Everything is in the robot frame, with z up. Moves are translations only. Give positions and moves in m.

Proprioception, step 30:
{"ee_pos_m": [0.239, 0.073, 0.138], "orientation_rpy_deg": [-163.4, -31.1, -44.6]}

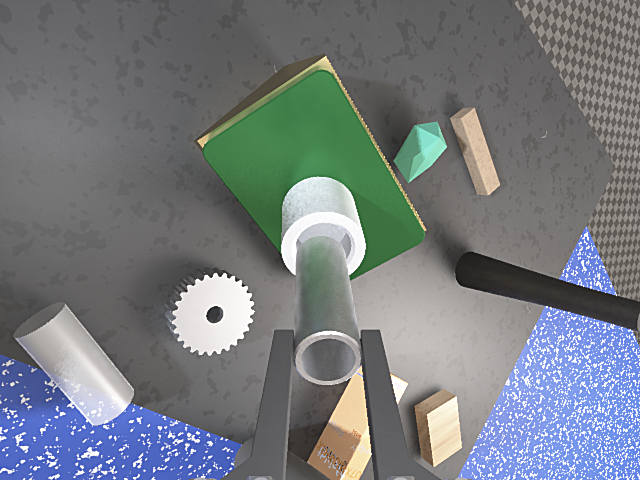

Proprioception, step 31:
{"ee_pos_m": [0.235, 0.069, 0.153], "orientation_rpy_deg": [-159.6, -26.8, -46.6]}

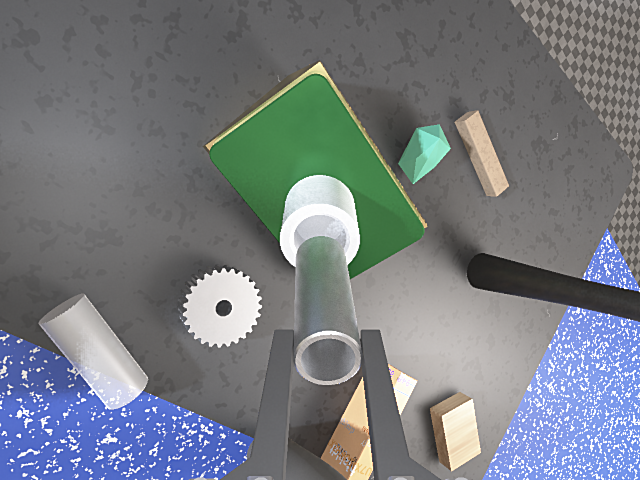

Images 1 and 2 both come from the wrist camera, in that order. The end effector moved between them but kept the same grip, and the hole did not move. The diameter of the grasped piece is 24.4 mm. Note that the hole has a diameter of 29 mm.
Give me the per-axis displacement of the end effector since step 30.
[-0.004, -0.004, 0.015]
